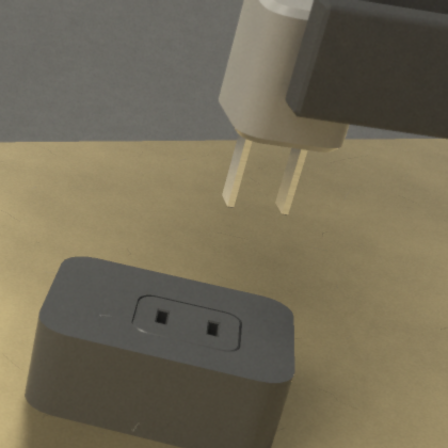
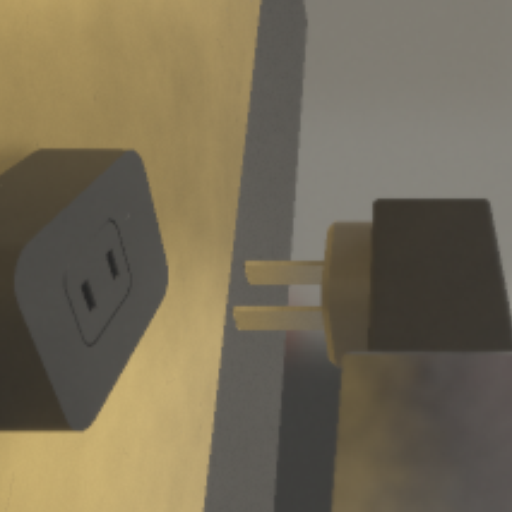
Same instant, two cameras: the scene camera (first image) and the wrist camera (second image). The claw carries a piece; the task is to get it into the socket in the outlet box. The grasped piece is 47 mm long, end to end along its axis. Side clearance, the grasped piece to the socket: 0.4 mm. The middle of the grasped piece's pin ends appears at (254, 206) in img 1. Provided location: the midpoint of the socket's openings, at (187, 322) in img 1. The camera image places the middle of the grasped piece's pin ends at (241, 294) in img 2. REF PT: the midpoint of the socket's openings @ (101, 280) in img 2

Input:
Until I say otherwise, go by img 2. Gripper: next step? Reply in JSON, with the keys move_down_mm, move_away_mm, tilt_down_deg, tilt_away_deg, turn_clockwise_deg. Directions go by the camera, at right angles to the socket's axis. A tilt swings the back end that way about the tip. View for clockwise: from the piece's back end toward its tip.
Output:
{"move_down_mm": -3.0, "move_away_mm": 7.7, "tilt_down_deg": 0, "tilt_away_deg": 1, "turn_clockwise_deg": 14}
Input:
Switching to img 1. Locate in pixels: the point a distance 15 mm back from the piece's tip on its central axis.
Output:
(272, 144)
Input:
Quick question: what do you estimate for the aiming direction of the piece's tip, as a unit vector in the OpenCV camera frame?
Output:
[-0.16, 0.86, 0.48]
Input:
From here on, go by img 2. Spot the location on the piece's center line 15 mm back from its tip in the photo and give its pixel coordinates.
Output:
(310, 294)
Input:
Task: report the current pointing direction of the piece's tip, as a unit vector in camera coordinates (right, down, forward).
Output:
[-1.00, 0.00, 0.00]
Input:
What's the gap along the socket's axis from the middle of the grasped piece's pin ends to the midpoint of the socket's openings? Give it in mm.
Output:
33.6 mm
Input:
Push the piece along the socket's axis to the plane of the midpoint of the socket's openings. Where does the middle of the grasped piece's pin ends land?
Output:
(82, 294)
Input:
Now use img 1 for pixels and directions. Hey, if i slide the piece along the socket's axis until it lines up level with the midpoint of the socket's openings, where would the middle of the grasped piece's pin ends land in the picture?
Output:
(219, 333)
